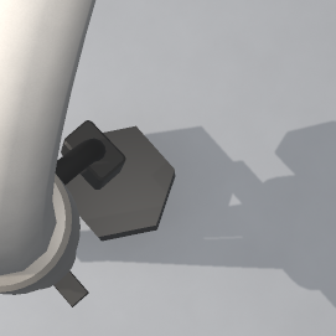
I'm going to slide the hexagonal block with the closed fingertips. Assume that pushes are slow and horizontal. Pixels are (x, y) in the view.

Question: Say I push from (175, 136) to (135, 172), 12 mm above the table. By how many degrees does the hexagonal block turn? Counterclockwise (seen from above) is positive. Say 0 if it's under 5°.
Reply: 0
